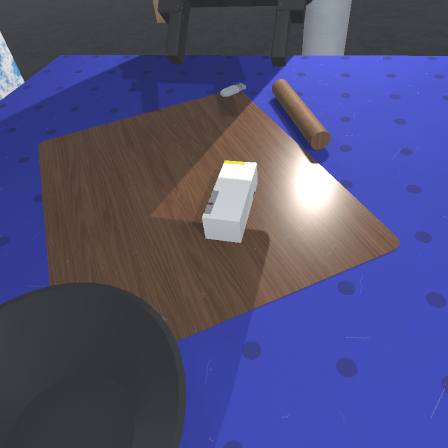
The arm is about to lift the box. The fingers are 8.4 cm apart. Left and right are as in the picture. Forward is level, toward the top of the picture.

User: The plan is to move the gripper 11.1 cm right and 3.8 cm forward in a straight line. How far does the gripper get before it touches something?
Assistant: All the way
